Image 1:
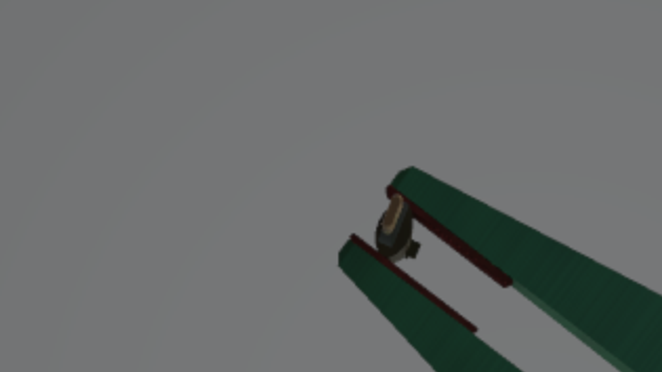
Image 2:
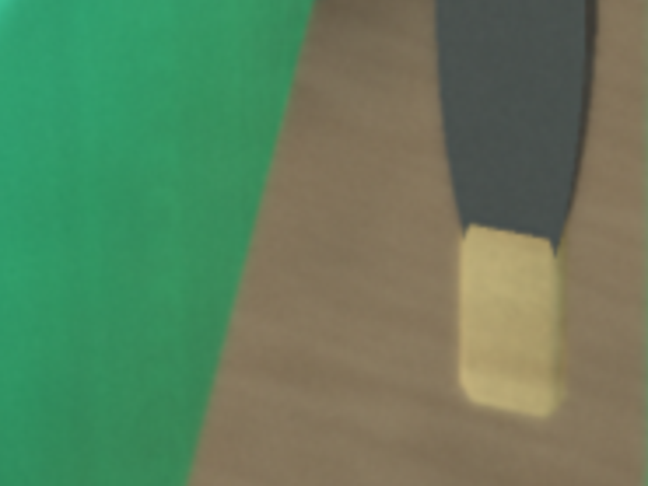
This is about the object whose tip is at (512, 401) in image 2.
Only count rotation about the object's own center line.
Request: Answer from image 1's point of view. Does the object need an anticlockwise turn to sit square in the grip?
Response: No
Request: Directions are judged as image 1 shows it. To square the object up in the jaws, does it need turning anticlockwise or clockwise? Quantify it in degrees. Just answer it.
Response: Clockwise, 15°
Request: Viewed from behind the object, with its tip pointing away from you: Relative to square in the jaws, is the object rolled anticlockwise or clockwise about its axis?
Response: Clockwise
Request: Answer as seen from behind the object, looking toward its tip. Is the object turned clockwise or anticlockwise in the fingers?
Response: Clockwise
